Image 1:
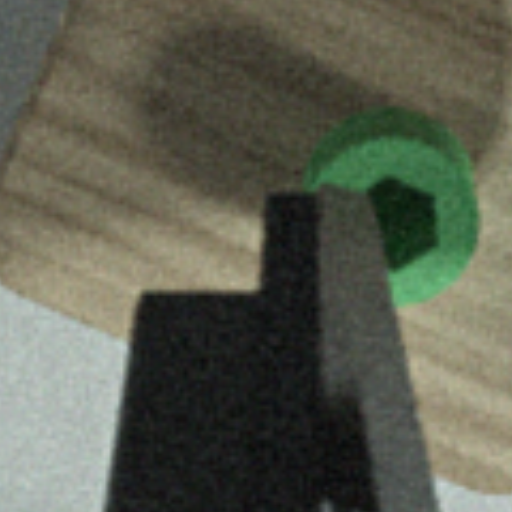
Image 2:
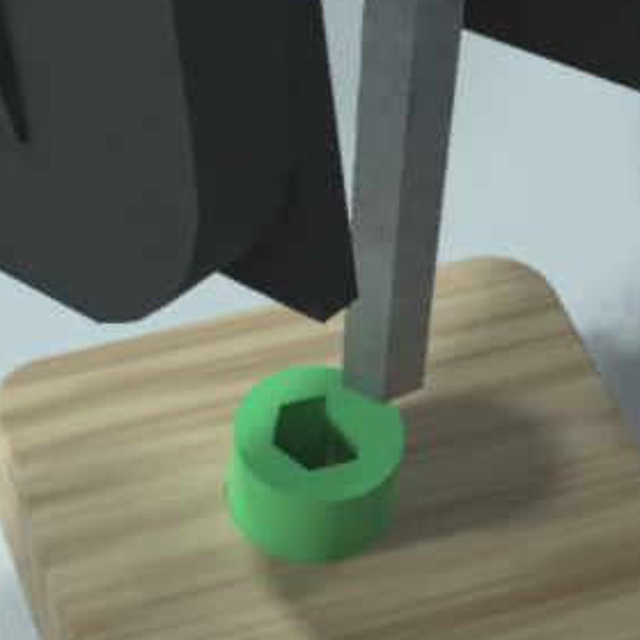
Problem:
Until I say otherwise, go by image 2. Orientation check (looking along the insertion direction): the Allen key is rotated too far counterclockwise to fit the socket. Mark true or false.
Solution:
True
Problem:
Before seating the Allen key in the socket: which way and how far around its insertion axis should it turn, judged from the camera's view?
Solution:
clockwise 8°
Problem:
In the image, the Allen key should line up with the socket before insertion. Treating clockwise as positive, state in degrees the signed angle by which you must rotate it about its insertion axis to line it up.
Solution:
+8°
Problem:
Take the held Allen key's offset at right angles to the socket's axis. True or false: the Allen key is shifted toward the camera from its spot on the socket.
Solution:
False
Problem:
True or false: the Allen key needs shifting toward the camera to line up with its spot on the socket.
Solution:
True
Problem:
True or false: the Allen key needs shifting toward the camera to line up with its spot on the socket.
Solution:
True
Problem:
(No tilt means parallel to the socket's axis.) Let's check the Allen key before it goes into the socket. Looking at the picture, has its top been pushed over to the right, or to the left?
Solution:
Left
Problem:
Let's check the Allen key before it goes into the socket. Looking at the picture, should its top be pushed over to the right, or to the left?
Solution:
Right
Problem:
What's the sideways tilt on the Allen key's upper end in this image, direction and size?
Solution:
Left, 3°
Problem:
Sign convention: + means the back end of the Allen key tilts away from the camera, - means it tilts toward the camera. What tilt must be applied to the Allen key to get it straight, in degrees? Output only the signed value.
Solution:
+2
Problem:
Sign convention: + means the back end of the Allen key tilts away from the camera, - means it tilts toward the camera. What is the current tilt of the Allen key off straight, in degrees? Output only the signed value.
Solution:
-2
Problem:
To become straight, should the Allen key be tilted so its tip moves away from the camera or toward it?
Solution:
It should be tilted so its tip moves toward the camera.
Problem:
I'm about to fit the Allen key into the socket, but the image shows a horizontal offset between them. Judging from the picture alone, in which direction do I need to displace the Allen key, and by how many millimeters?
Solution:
Left, 2.9 mm.
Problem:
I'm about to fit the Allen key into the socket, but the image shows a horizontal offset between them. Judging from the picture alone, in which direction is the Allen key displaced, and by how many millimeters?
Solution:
Right, 2.9 mm.
